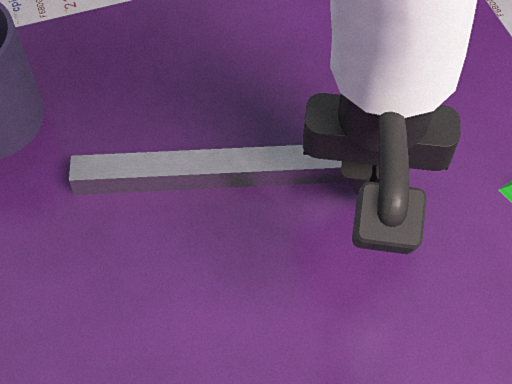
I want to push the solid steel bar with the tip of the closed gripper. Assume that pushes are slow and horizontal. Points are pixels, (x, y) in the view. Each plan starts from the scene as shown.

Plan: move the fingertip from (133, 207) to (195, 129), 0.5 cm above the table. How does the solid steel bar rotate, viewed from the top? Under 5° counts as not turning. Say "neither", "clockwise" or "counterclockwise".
clockwise

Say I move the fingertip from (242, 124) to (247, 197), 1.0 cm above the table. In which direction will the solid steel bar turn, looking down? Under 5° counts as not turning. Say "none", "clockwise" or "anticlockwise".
clockwise

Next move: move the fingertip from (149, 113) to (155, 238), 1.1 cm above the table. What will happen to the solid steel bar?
It slides, and turns counterclockwise by about 30° (seen from above).

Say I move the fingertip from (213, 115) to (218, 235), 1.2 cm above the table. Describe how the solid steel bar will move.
It slides, and turns counterclockwise by about 35° (seen from above).

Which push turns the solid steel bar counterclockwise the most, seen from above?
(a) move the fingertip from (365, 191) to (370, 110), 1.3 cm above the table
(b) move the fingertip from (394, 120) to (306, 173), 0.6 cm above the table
(a)

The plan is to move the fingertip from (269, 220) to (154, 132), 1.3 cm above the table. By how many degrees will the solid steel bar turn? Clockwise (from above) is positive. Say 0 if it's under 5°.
20

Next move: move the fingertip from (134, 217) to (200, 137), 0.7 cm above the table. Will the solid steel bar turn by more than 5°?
Yes.

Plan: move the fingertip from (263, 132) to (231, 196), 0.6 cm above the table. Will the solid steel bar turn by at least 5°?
Yes.
